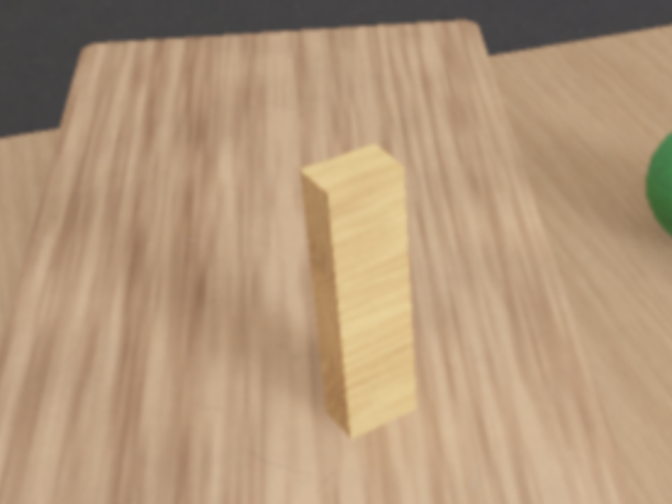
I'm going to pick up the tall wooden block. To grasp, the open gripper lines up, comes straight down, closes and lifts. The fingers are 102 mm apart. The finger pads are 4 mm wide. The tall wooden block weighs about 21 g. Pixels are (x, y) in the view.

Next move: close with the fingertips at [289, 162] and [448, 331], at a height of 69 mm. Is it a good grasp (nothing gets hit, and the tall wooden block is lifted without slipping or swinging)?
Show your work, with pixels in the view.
Way in: clear.
The fingers overlap it by 22 mm from their tips.
Width at the pads: 16 mm
Once gripped, the pads press on it head-on.
Weight: about 21 g
Center of mass: [362, 297], 0 mm horizontally from the middle of where it's gripped
The pads can hold that.
Answer: Yes
